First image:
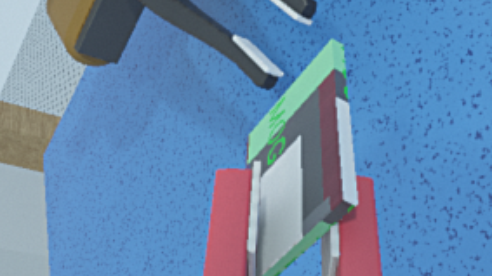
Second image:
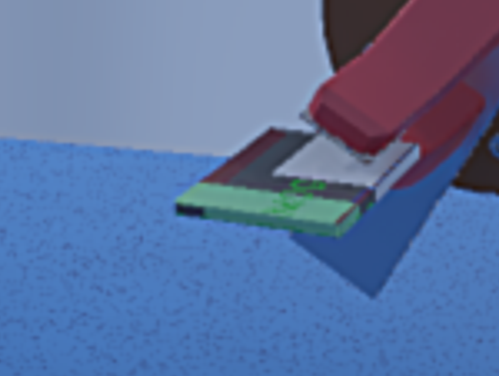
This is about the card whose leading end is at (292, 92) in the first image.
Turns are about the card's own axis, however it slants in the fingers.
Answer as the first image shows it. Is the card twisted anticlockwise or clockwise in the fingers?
clockwise
